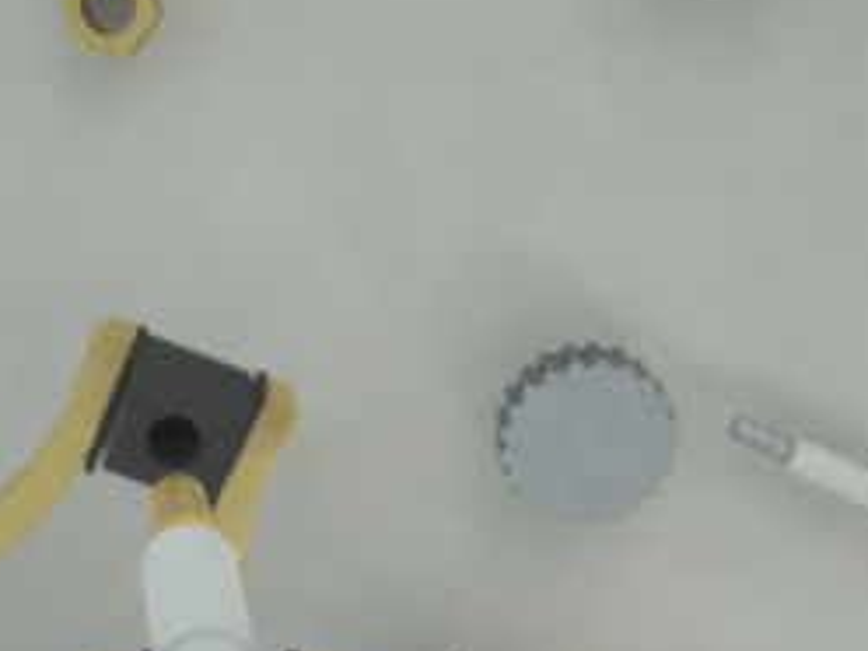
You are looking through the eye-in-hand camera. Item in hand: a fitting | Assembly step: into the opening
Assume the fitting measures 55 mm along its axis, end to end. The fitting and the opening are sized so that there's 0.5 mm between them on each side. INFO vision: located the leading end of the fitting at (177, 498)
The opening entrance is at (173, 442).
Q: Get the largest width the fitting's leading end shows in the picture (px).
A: 56 px

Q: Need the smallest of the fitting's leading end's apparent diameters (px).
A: 50 px

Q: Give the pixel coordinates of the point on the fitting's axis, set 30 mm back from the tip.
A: (200, 632)

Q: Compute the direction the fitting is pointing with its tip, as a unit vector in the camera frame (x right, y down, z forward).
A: [-0.10, -0.50, 0.86]

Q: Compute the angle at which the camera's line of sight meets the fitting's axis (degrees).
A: 27°

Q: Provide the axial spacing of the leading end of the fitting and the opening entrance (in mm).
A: 23 mm

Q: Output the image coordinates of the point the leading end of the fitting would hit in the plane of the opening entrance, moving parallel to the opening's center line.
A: (181, 428)

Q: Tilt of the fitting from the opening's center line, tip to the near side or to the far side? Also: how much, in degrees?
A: Near side, 2°

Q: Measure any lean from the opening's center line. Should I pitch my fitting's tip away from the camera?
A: Yes.

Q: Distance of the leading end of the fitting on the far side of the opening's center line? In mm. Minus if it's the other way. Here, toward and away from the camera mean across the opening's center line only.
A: -2

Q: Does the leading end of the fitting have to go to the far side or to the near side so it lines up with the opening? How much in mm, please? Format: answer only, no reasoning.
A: Far side, 2 mm

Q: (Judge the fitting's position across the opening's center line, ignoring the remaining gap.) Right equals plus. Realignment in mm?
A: -1 mm
